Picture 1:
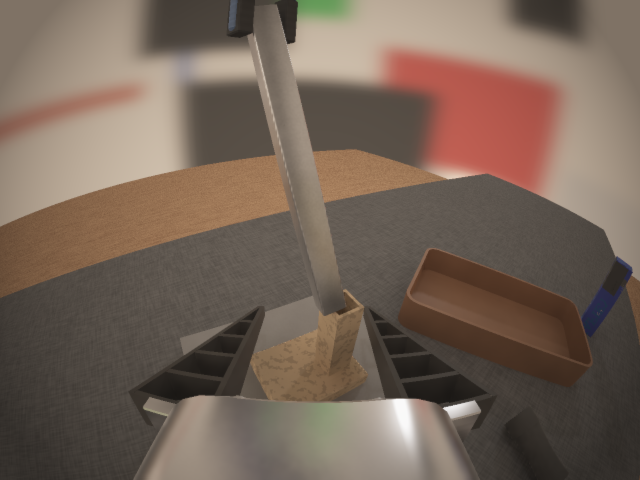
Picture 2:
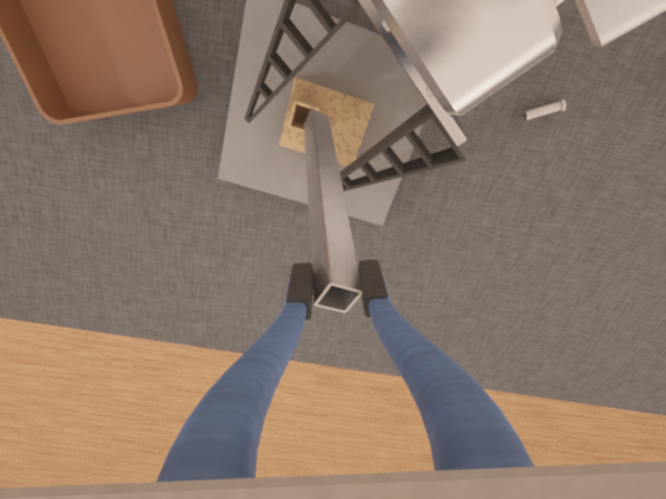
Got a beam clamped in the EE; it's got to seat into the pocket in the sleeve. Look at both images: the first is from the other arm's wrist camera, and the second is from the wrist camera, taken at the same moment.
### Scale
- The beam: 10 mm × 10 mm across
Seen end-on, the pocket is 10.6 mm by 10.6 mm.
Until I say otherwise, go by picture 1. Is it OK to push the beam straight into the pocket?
No. Swing the beam's rear end 17 degrees right and 6 degrees closer to the camera, pivoting on its tip. Turn it 9 degrees counterclockwise, as seen from its rear end. Move the beam 4.6 mm right and 4.8 mm farther from the camera. Then slide it straight in.
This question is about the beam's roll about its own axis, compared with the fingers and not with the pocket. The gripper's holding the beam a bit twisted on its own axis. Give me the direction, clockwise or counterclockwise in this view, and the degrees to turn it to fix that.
Counterclockwise, 29°
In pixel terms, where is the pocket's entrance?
(342, 303)
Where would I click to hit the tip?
(330, 305)
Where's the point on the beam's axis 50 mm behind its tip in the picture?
(300, 182)
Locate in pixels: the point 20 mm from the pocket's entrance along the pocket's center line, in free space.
(348, 264)
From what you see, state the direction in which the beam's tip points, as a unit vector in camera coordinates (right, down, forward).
[0.22, 0.90, 0.37]
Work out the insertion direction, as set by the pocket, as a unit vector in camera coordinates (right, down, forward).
[-0.06, 0.86, 0.51]
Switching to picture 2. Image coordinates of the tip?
(316, 121)
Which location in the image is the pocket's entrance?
(303, 118)
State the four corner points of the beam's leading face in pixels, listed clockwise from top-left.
(311, 107), (329, 116), (320, 133), (303, 125)
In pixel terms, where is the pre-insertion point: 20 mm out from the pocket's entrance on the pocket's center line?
(300, 122)
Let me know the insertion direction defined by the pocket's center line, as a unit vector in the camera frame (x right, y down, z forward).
[-0.02, -0.44, 0.90]
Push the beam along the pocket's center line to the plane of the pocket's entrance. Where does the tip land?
(316, 120)
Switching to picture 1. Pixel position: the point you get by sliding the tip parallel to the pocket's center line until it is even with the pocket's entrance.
(330, 309)
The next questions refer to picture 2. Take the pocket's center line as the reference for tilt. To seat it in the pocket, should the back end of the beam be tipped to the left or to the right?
left
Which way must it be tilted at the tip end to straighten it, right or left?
right
